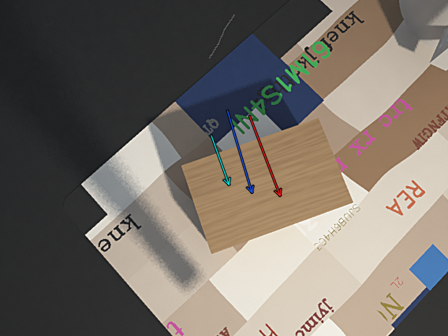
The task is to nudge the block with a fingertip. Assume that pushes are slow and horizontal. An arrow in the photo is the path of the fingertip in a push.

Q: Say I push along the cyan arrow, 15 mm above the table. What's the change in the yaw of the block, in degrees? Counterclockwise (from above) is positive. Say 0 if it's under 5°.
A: 25
